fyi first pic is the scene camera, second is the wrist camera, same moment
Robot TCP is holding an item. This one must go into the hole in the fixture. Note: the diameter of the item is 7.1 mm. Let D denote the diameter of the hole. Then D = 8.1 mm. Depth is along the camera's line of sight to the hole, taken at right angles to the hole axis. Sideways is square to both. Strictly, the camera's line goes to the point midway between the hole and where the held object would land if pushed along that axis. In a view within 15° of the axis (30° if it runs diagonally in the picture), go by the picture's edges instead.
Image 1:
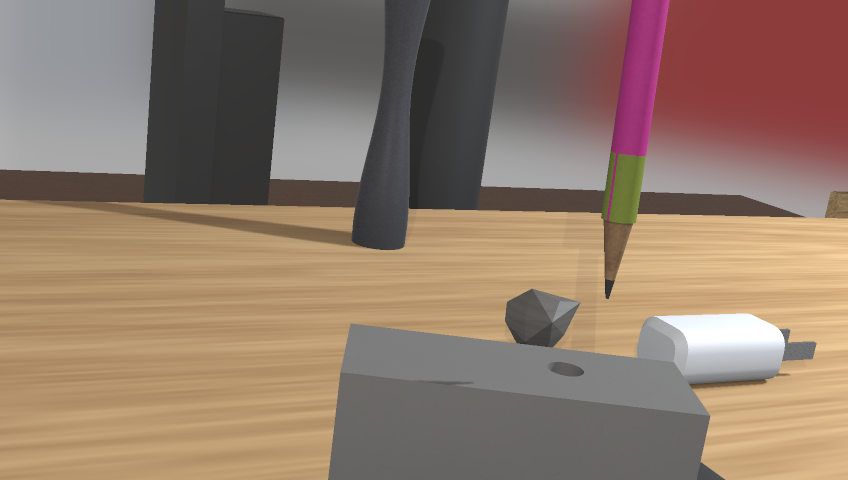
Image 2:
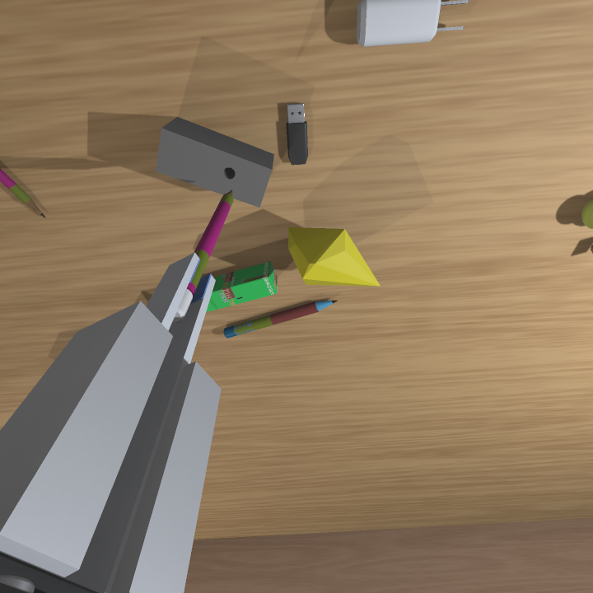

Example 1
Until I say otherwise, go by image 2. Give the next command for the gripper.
Move the item 5.6 mm left and 3.5 mm to the near side. Then slide it straight in.
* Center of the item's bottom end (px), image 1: (607, 298)
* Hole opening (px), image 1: (565, 369)
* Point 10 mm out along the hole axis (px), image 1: (573, 326)
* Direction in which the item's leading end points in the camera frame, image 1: [-0.10, 0.97, 0.22]
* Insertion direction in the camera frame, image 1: [-0.13, 0.96, 0.24]
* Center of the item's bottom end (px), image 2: (231, 190)
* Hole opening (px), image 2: (229, 173)
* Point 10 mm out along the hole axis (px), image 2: (227, 178)
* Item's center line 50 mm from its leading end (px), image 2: (218, 219)
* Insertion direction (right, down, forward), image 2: [-0.02, -0.60, 0.80]
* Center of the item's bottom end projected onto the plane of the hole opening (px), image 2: (235, 181)
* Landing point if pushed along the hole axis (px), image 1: (592, 379)
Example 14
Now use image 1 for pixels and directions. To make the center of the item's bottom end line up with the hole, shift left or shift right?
Left
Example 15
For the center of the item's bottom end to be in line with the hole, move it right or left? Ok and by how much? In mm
Left, 6.0 mm
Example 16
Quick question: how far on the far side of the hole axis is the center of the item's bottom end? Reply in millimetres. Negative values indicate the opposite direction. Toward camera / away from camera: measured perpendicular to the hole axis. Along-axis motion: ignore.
-2.8
